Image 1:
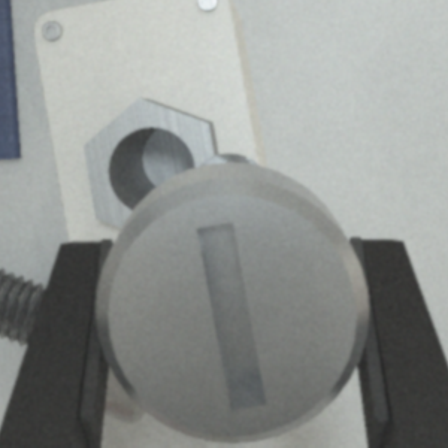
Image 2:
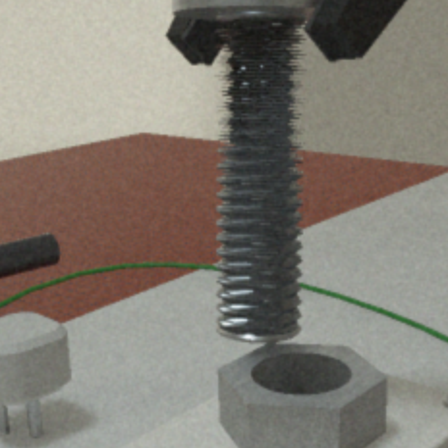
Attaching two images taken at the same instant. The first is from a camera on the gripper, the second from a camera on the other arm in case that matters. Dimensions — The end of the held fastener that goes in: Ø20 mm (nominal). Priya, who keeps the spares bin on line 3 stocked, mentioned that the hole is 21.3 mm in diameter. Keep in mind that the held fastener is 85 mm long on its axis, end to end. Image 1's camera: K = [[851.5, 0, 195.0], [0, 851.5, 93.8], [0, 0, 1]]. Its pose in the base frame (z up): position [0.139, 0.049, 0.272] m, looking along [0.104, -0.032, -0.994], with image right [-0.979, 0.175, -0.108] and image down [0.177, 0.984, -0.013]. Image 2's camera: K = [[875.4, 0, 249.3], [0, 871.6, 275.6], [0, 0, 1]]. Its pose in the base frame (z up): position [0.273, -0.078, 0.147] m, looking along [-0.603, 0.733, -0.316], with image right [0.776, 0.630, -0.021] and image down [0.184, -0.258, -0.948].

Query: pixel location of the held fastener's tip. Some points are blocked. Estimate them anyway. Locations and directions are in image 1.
(229, 192)
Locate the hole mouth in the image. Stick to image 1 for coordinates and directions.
(151, 171)
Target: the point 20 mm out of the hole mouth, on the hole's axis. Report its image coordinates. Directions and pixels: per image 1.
(137, 178)
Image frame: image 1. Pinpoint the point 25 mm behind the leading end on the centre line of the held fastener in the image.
(230, 217)
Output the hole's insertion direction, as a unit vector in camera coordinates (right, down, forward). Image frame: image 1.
[0.11, 0.01, 0.99]
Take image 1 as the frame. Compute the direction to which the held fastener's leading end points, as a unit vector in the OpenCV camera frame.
[0.04, -0.09, 1.00]
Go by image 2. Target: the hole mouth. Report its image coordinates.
(301, 372)
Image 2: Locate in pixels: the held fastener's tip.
(258, 332)
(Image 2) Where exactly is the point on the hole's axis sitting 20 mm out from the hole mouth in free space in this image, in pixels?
(301, 283)
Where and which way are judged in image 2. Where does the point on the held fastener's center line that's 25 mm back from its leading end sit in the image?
(259, 224)
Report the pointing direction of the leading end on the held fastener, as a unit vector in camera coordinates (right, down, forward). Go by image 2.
[-0.01, 0.98, 0.20]
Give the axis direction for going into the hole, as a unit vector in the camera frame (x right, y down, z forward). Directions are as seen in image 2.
[0.02, 0.95, 0.32]
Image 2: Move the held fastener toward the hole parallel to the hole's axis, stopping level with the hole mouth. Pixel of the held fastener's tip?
(258, 341)
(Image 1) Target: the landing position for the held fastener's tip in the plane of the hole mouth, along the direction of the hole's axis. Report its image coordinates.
(230, 191)
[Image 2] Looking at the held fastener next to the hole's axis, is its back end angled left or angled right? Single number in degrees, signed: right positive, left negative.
1
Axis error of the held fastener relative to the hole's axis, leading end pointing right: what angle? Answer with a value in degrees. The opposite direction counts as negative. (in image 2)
-1
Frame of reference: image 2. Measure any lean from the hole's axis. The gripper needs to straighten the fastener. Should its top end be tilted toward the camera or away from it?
toward
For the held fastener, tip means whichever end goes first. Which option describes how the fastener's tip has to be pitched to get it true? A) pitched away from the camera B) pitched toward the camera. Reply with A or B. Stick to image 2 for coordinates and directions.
A
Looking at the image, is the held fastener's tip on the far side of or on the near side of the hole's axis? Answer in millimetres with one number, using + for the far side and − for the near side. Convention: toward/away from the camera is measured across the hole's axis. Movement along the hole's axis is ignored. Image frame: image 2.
17
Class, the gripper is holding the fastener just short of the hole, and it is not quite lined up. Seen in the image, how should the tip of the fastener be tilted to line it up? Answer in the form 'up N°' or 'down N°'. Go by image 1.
down 6°
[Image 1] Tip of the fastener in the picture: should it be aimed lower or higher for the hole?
lower
